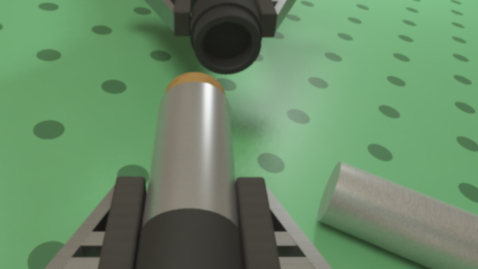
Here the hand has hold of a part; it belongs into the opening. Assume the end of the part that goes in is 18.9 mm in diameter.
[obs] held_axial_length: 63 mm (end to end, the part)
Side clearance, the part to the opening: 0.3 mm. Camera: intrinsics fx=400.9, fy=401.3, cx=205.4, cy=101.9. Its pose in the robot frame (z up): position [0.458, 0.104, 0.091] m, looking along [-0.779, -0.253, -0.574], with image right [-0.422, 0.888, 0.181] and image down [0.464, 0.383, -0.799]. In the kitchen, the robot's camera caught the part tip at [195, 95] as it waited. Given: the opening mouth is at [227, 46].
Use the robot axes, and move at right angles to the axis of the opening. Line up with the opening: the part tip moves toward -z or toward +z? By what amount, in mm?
+z, 0.4 mm
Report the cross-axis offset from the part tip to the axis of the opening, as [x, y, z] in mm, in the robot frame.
[-5.8, 11.4, 0.4]
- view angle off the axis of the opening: 29°
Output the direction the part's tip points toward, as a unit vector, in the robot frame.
[-0.90, -0.44, 0.06]
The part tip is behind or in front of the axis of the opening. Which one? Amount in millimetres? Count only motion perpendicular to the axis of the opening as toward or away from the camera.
in front, 2.8 mm
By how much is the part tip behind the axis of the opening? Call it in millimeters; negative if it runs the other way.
-2.8
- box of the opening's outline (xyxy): [202, 23, 252, 68]
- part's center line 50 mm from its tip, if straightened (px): [195, 231]
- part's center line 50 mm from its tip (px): [190, 237]
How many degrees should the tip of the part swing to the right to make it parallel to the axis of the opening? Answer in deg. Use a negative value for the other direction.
-1
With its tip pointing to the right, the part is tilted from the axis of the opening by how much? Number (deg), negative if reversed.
1
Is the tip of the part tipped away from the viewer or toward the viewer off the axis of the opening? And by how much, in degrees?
toward, 2°
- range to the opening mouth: 15.7 cm
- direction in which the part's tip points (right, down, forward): [0.00, -0.63, 0.78]
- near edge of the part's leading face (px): [192, 72]
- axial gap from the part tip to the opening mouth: 35.2 mm
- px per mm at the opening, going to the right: 2.6
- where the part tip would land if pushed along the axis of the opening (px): [195, 42]
